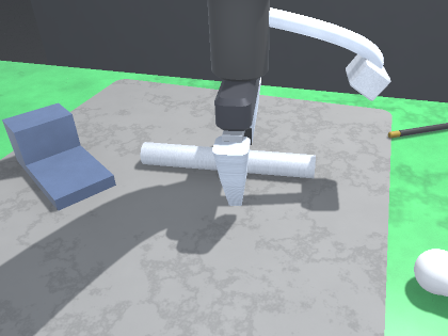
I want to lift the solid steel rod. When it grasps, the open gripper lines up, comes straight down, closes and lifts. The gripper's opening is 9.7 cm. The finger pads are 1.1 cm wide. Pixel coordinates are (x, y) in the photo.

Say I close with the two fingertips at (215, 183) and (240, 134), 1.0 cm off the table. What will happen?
It's held firmly, and lifts cleanly.
